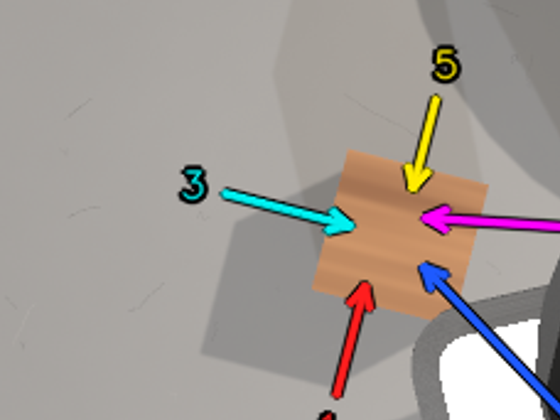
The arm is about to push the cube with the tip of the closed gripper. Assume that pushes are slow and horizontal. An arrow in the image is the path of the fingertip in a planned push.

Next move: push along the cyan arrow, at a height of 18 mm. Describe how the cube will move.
It slides along with almost no turn.
